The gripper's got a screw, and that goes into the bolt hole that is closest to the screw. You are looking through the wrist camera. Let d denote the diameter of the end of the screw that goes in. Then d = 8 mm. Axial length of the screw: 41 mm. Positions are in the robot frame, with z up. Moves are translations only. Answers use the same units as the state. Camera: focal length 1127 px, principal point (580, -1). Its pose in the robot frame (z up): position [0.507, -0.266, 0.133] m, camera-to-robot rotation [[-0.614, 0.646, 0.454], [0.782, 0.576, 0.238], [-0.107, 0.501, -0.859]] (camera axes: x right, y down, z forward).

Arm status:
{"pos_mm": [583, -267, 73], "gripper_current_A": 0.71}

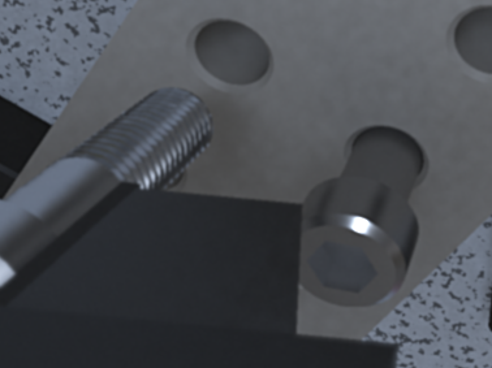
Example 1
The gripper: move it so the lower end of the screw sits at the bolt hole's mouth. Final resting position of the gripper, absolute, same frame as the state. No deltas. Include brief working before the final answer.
Now at [583, -267, 73]
Move by [-2, 1, -11]
x: 583 - 2 = 581
y: -267 + 1 = -266
z: 73 - 11 = 62
Answer: [581, -266, 62]
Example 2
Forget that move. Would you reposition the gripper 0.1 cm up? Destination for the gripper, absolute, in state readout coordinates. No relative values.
[583, -267, 74]
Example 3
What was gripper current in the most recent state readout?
0.71 A
